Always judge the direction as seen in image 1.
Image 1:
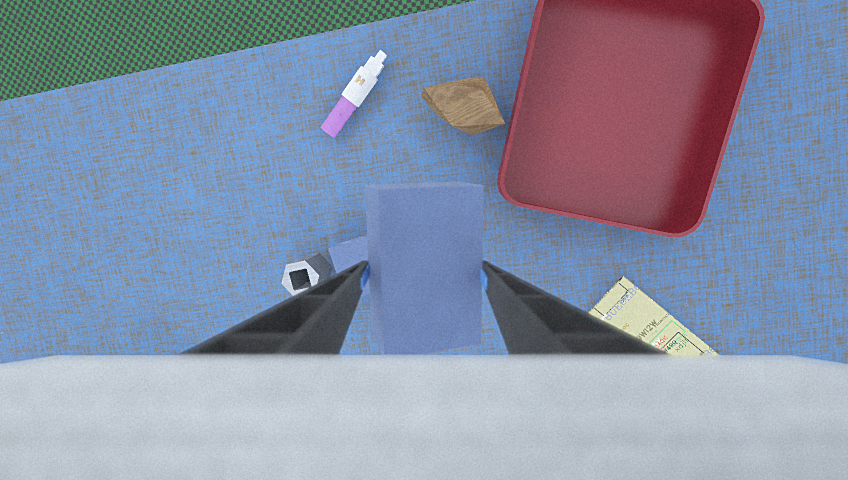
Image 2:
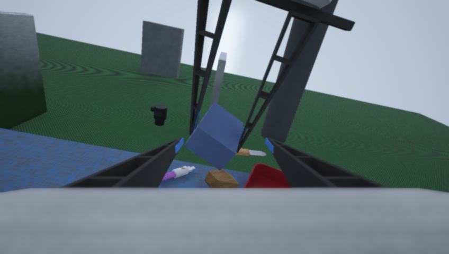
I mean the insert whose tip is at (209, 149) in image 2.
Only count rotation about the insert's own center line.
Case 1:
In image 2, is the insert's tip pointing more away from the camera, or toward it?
Toward
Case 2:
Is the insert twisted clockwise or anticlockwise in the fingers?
Anticlockwise
